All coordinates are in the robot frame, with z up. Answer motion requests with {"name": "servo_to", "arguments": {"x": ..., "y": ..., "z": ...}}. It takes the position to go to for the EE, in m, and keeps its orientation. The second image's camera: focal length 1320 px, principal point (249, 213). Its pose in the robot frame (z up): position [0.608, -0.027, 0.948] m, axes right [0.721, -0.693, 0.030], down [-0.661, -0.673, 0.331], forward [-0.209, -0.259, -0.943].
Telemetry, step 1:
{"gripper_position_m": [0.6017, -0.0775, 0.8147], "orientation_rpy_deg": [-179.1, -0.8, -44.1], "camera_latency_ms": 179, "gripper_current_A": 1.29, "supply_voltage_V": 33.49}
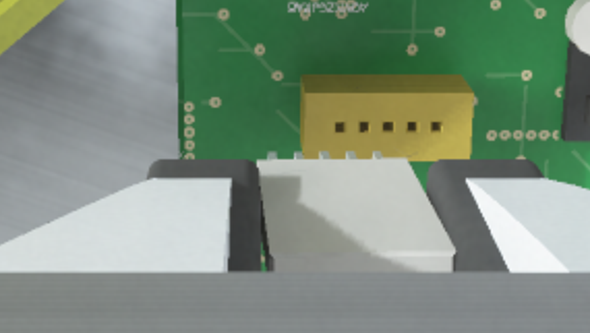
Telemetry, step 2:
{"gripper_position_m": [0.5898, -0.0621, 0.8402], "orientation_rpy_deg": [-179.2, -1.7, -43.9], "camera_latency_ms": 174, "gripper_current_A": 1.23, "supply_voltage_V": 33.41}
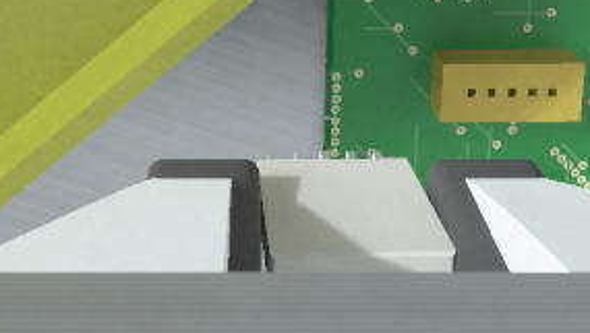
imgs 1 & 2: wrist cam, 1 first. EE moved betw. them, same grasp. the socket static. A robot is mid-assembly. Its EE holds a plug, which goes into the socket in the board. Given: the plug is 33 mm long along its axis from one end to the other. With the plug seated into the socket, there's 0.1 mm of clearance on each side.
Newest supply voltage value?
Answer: 33.41 V

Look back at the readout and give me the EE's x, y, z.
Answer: [0.5898, -0.0621, 0.8402]

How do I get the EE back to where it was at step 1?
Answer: {"name": "servo_to", "arguments": {"x": 0.6017, "y": -0.0775, "z": 0.8147}}
